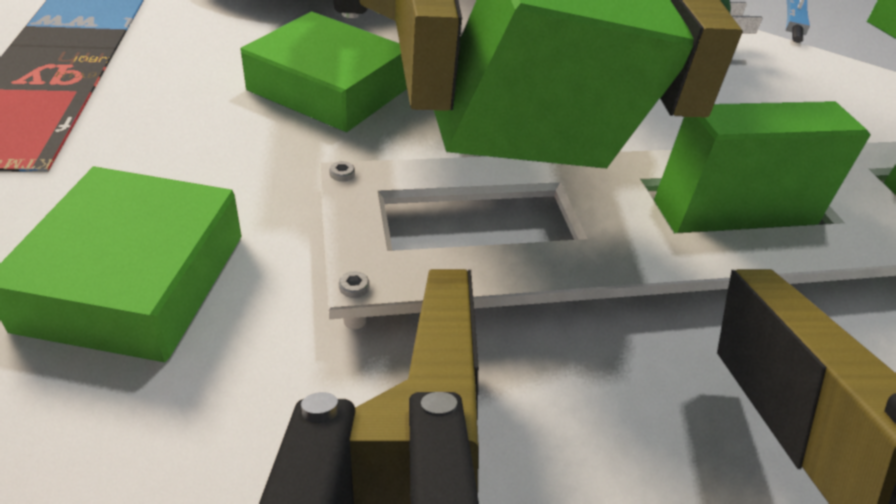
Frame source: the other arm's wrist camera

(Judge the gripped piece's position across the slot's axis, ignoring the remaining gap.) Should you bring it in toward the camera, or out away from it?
In toward the camera
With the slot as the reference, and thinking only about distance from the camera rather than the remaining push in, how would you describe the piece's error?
Further from the camera than the target
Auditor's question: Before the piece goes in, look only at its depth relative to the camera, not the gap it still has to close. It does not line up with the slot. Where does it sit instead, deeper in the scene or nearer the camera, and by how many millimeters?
Deeper in the scene, 2 mm
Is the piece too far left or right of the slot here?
right
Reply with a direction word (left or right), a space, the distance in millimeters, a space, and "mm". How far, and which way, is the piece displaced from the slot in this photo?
right 6 mm
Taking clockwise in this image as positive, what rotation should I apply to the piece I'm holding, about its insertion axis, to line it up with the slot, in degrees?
+5°
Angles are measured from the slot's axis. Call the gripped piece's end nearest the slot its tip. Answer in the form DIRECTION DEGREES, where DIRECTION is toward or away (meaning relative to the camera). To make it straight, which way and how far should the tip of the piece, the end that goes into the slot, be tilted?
toward 5
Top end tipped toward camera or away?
toward
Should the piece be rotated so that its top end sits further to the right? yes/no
no
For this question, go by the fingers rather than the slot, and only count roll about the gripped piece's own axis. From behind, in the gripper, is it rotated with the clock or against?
against
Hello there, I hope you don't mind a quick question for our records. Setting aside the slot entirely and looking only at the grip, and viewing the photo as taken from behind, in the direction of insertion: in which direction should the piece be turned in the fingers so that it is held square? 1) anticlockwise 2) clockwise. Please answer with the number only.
2
